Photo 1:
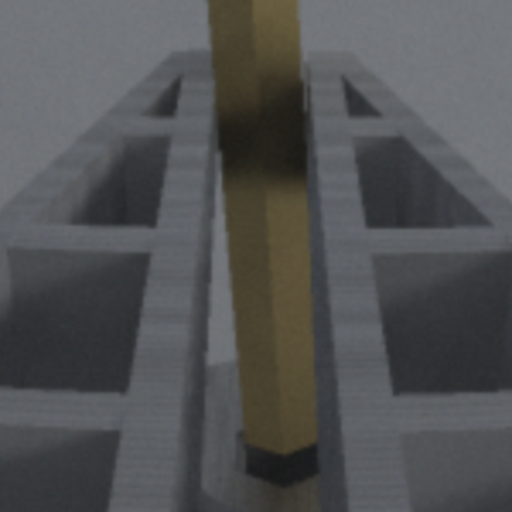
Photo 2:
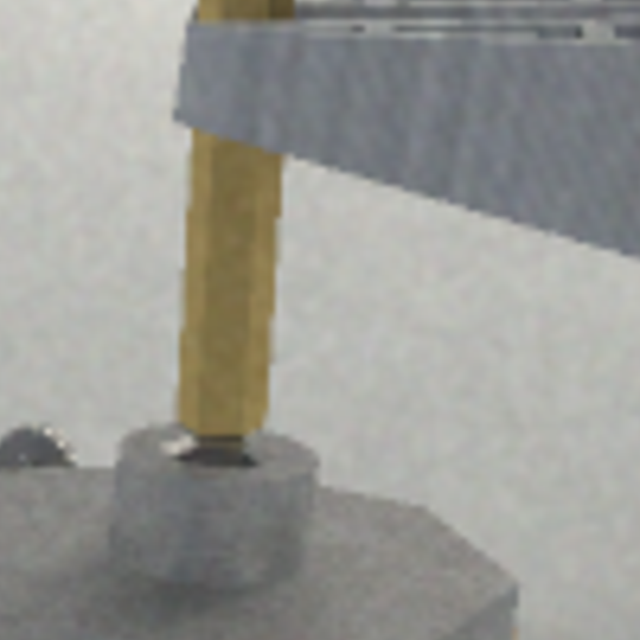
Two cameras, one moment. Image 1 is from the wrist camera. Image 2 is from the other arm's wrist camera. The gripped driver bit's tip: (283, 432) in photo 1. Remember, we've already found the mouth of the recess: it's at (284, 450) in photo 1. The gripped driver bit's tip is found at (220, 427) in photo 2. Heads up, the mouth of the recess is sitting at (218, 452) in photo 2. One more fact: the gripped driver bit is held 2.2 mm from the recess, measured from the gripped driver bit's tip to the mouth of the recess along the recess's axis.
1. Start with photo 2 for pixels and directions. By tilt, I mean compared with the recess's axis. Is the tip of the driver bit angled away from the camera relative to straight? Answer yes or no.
yes
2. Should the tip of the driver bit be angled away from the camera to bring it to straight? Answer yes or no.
no
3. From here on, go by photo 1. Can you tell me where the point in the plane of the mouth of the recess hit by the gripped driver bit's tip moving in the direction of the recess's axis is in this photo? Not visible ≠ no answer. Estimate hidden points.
(284, 450)
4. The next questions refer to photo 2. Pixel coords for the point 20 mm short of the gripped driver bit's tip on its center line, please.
(234, 199)
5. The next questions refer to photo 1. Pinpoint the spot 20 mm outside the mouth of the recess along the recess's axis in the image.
(280, 271)
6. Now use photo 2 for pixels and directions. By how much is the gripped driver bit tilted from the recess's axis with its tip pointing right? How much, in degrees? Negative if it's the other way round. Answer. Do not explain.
3
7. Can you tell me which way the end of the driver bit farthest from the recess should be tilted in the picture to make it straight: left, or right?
Right
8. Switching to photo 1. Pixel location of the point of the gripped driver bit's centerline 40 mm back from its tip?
(254, 13)
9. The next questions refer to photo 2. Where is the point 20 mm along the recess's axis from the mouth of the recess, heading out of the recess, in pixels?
(244, 223)
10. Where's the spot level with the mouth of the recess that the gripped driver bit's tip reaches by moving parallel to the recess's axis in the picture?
(217, 452)
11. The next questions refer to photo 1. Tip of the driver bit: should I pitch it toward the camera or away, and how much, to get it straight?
Away, 3°
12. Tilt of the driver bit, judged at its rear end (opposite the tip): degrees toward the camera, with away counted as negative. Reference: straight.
-3°
